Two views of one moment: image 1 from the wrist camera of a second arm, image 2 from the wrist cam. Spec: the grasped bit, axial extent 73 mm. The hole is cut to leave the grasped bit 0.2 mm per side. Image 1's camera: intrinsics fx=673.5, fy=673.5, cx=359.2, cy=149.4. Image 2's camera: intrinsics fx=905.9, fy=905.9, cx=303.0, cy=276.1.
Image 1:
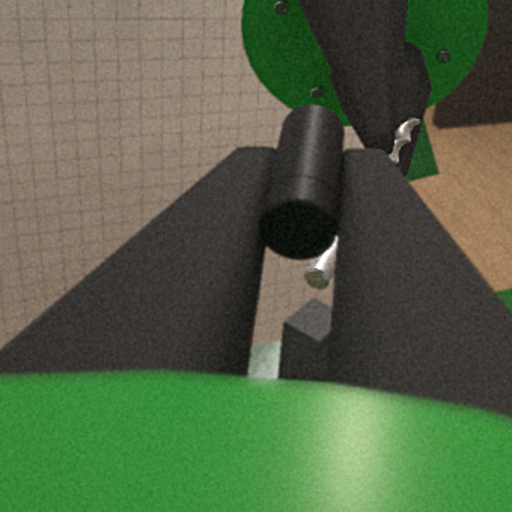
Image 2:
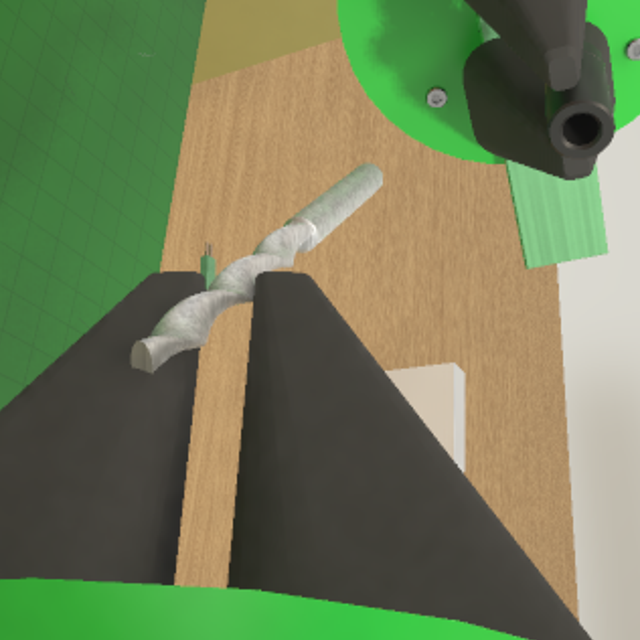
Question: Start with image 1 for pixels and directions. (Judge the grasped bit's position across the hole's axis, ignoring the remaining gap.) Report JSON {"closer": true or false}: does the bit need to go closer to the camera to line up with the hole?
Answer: {"closer": true}
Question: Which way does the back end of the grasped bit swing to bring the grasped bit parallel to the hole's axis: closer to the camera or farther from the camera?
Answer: closer
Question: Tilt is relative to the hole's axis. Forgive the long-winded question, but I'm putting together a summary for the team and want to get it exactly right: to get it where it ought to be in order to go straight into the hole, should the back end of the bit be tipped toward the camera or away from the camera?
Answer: Toward
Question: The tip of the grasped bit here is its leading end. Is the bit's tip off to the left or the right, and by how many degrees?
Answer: The left, 17°
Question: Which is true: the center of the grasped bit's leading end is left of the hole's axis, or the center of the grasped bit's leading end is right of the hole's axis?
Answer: right
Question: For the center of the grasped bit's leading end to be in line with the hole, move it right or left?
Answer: left
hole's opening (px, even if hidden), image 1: (313, 131)
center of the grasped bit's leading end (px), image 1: (315, 280)
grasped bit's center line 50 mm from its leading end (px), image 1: (389, 159)
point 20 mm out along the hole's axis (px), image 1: (321, 75)
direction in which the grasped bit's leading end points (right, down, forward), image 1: [-0.31, 0.43, -0.85]
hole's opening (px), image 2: (580, 131)
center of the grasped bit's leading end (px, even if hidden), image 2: (369, 177)
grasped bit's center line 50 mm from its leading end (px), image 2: (245, 279)
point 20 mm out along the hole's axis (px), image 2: (588, 198)
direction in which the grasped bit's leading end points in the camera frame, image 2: [0.34, -0.32, 0.88]
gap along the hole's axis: 2.2 mm
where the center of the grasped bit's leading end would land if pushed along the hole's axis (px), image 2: (371, 170)
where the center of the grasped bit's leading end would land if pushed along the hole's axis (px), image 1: (314, 288)
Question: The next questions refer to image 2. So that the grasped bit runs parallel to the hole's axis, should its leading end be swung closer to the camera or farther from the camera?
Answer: closer
